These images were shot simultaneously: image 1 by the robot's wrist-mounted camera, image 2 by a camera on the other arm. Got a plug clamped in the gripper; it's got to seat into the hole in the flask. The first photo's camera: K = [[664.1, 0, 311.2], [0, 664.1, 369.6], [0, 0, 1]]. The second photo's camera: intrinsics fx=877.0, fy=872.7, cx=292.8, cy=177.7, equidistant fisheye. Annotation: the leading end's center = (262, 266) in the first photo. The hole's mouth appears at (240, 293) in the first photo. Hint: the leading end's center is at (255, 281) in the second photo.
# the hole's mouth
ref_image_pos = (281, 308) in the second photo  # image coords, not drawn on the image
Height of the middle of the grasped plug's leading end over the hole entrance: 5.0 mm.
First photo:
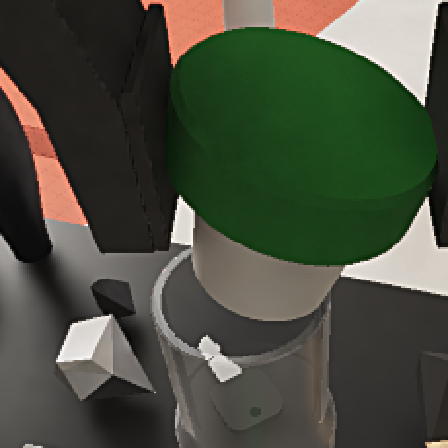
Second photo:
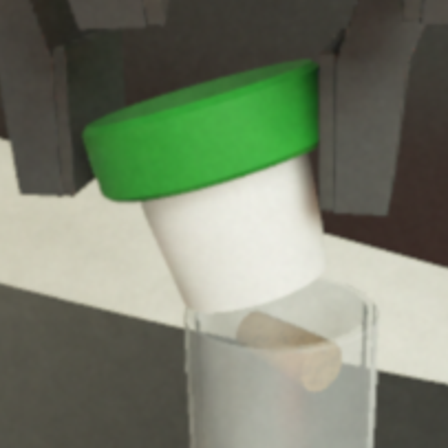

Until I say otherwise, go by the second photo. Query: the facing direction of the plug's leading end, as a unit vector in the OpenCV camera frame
[0.27, 0.94, 0.19]
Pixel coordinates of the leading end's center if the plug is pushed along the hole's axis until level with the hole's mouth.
(255, 310)
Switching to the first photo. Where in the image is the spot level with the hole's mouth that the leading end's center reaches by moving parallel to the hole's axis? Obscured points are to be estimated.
(263, 287)
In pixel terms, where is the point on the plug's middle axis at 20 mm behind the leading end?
(293, 170)
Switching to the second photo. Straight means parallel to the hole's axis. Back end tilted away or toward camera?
away
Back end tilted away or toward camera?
away
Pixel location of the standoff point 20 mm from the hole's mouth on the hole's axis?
(281, 186)
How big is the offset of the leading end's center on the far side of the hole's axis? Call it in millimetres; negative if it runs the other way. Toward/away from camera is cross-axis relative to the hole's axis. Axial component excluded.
-0.7
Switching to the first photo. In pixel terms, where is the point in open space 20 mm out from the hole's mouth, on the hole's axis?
(229, 199)
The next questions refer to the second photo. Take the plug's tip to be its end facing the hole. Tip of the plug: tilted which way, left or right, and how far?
16° to the right
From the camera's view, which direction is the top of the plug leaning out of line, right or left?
Left
